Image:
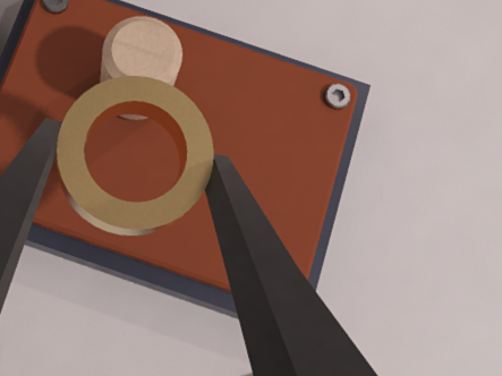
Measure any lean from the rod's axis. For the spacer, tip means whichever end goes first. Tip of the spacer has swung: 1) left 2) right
1
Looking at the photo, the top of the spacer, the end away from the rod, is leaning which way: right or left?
right
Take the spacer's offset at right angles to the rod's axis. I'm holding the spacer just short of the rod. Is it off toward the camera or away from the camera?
It's off toward the camera.
